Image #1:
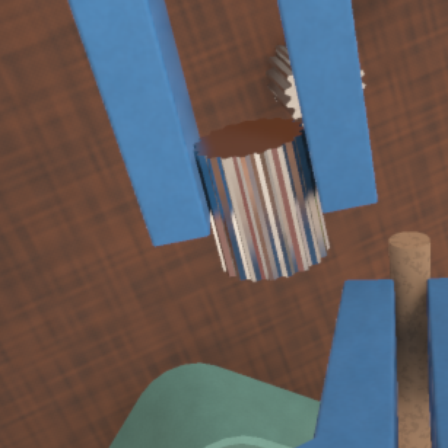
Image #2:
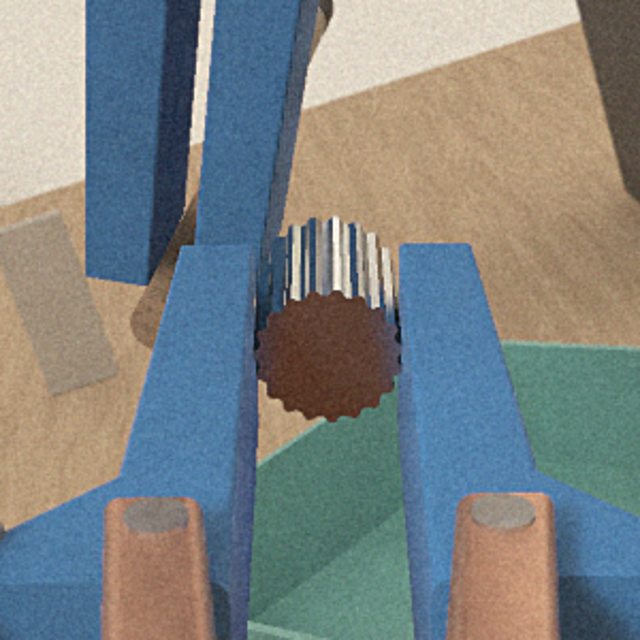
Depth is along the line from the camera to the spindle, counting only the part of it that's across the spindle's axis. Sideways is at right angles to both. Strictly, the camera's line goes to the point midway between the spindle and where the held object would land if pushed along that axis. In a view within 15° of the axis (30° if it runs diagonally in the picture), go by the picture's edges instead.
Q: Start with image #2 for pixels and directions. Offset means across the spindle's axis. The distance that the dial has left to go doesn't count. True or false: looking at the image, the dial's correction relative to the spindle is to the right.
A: False

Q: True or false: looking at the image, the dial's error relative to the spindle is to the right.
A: True

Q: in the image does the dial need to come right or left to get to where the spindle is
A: left

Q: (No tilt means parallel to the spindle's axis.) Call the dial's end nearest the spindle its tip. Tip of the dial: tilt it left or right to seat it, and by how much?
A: Right by 8°

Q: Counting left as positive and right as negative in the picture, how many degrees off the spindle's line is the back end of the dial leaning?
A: -8°

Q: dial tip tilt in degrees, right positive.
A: -8

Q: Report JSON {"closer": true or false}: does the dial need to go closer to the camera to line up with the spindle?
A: {"closer": false}

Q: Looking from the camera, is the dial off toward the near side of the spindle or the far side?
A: Near side
